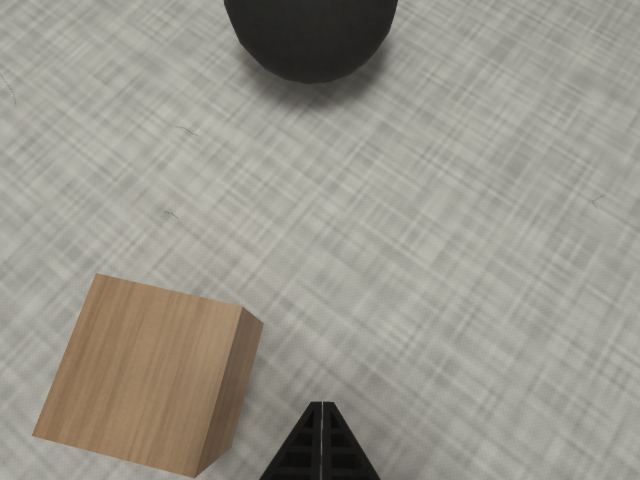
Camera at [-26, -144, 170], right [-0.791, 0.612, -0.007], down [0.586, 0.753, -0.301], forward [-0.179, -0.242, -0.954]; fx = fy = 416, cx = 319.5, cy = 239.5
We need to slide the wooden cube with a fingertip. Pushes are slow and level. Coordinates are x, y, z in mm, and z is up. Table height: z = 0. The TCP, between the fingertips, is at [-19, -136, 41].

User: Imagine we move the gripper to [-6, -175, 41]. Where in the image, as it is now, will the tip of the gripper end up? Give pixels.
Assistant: [211, 328]

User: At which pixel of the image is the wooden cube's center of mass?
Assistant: [170, 368]

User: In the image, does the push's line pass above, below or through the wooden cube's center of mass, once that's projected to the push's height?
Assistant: Above it

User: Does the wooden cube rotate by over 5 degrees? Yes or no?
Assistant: Yes

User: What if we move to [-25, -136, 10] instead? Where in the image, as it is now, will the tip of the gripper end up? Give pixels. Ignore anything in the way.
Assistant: [336, 390]
